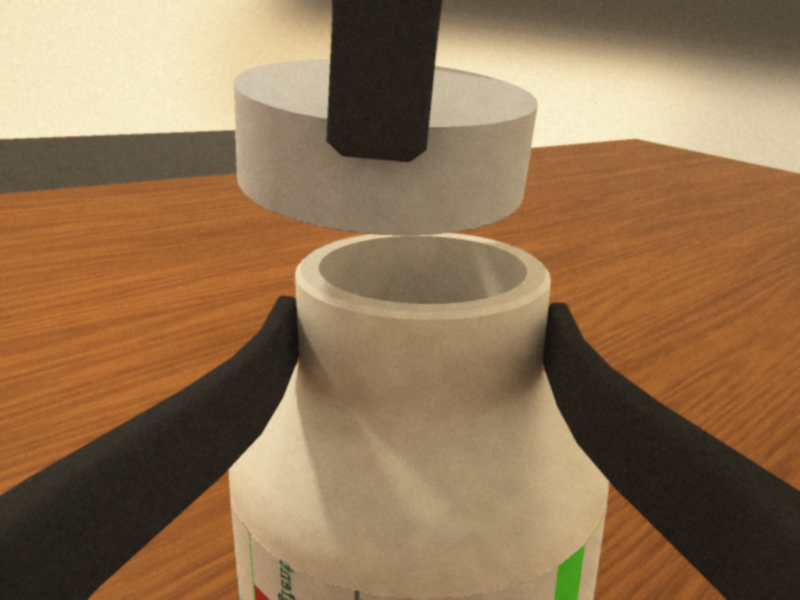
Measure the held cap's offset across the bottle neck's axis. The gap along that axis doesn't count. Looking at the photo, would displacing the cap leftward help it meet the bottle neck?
No

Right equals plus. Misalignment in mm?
-8.1 mm

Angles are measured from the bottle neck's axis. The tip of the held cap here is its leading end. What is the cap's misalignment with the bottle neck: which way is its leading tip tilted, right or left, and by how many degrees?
Left, 4 degrees

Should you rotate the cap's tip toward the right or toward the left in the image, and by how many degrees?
Toward the right, 4°

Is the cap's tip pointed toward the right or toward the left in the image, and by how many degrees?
Toward the left, 4°

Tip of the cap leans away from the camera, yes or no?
Yes
